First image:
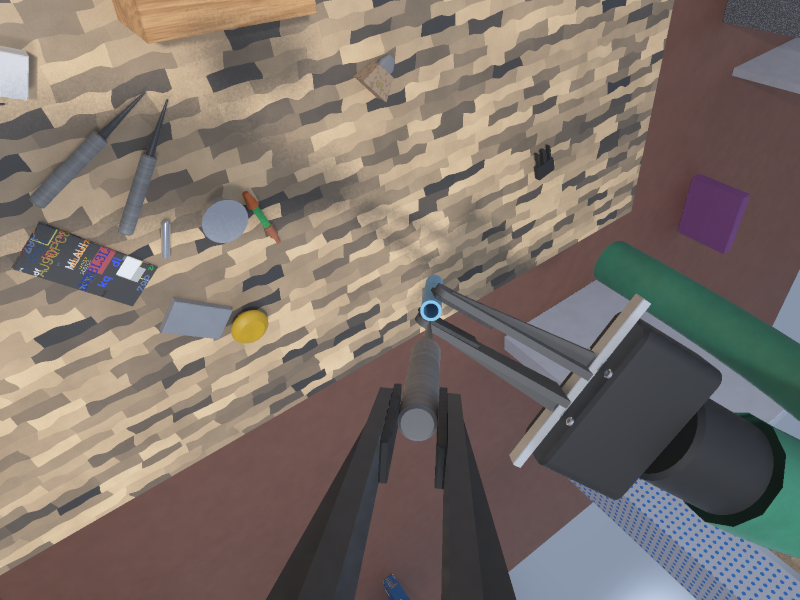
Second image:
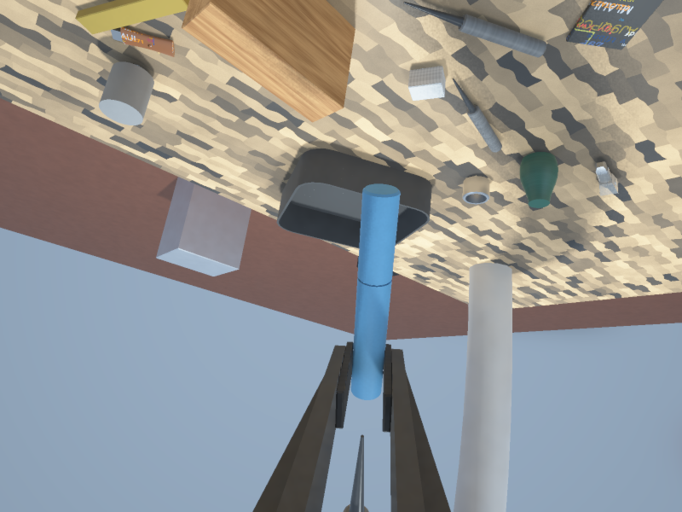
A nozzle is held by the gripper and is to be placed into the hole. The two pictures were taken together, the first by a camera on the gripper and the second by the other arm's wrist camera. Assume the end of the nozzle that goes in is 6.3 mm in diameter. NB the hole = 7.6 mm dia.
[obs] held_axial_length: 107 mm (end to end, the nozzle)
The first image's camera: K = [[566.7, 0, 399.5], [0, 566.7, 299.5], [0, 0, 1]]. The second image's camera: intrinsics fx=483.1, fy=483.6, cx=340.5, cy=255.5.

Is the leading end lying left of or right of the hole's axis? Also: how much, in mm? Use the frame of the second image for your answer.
0.0 mm
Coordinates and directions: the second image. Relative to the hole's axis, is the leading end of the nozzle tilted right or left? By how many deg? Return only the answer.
0°
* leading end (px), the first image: (429, 322)
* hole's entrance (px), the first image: (430, 310)
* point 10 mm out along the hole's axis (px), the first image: (430, 315)
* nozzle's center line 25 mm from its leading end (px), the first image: (427, 338)
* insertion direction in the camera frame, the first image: [0.08, -0.22, 0.97]
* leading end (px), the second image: (362, 436)
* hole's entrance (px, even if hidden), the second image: (366, 389)
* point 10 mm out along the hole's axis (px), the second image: (364, 411)
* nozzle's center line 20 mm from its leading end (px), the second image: (359, 474)
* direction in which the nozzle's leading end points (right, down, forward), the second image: [0.04, -0.90, -0.44]
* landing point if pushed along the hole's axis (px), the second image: (366, 389)
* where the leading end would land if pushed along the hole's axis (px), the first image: (430, 310)
